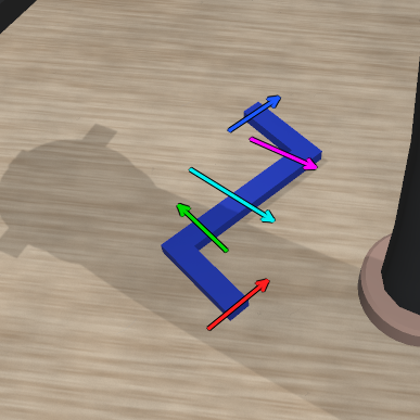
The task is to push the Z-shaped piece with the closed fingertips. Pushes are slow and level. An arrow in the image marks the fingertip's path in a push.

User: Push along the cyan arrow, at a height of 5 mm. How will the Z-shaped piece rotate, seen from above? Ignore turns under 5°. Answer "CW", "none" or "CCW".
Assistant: CCW
